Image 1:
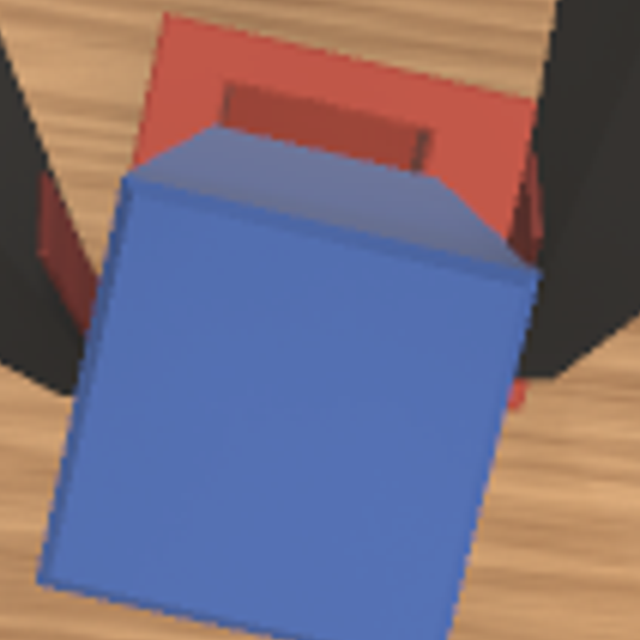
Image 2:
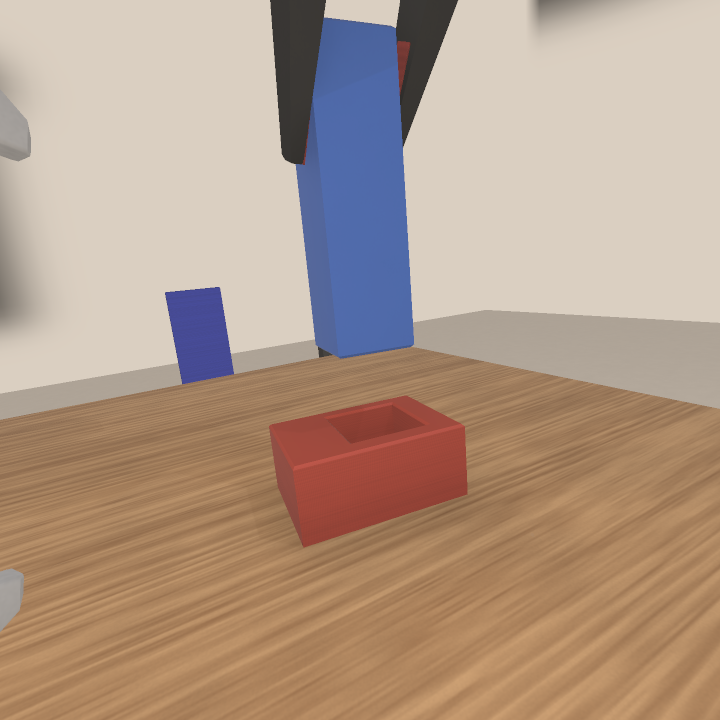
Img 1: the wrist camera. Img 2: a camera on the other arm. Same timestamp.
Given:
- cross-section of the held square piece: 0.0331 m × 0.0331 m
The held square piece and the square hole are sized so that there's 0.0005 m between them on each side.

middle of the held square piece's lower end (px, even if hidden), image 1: (300, 263)
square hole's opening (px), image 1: (305, 212)
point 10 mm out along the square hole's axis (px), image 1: (304, 217)
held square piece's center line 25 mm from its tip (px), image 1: (298, 285)
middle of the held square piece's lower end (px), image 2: (362, 347)
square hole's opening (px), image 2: (374, 420)
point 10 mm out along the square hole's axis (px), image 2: (372, 398)
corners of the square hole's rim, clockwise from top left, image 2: (326, 417), (391, 402), (427, 423), (351, 442)
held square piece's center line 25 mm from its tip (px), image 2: (357, 289)
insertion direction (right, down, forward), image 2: [0.09, 0.97, 0.21]
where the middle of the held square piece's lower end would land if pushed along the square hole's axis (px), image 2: (369, 417)
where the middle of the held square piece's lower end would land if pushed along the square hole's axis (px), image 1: (302, 239)
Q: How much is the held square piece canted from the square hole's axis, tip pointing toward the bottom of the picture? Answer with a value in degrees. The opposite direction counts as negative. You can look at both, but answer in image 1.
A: 0
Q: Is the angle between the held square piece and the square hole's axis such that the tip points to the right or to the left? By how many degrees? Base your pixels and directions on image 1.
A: 0°
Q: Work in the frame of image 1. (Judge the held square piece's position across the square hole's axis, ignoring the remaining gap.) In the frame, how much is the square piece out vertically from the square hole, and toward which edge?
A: 4.5 mm, toward the bottom edge
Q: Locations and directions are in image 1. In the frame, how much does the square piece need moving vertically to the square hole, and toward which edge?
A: 4.5 mm, toward the top edge
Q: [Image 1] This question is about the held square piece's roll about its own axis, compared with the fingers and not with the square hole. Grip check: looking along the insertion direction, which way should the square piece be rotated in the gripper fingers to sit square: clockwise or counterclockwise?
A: Counterclockwise
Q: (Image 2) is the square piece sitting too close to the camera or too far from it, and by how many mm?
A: too far from the camera, 4.0 mm
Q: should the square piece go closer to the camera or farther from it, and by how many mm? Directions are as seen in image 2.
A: closer to the camera, 4.0 mm
